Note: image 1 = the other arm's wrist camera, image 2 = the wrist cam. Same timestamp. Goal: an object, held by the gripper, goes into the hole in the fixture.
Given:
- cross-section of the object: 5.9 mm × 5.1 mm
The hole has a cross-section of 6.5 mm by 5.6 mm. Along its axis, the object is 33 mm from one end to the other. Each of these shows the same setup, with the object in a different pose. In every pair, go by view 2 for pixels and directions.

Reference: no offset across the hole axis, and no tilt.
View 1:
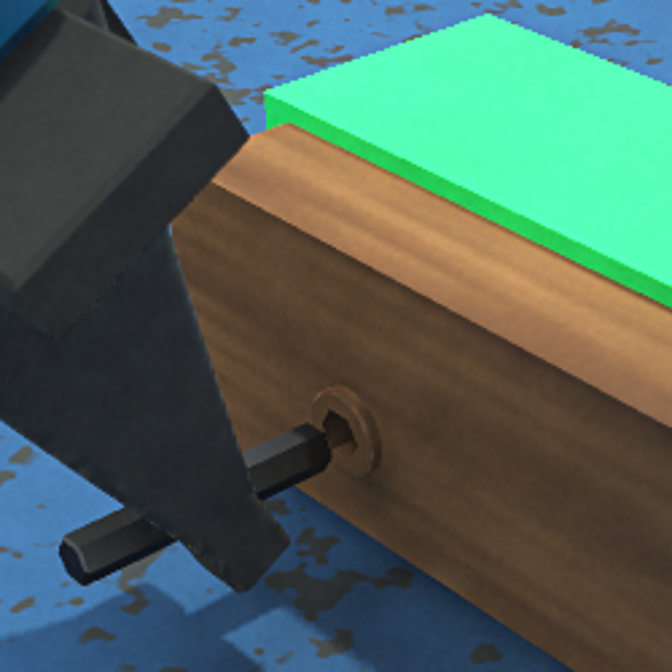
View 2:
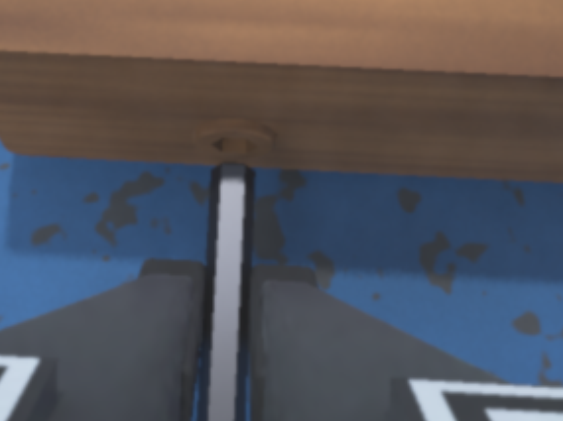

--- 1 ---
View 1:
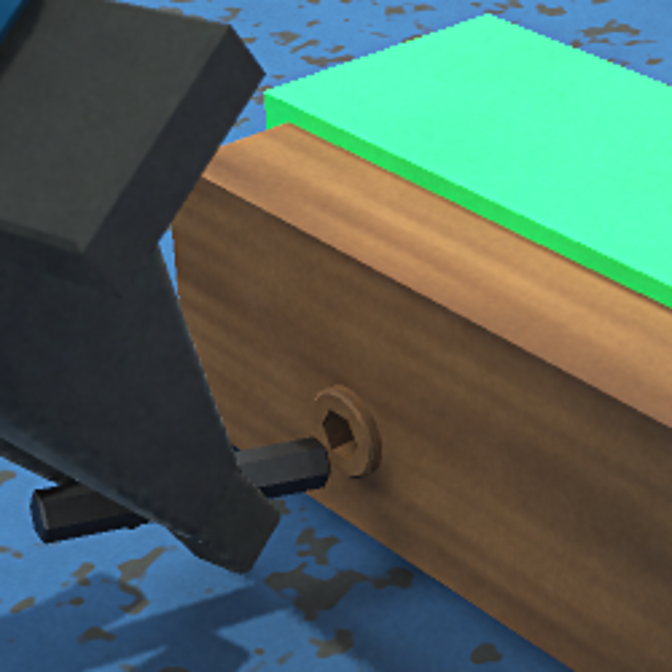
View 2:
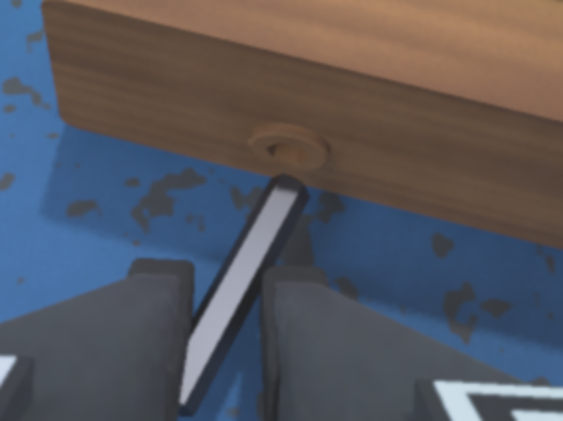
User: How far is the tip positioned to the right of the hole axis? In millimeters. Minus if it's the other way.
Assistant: 1
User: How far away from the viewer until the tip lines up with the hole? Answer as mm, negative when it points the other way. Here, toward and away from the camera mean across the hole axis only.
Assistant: -1
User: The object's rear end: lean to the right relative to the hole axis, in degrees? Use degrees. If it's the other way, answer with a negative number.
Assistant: -15
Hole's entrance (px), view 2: (288, 153)
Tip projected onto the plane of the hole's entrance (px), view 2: (297, 159)
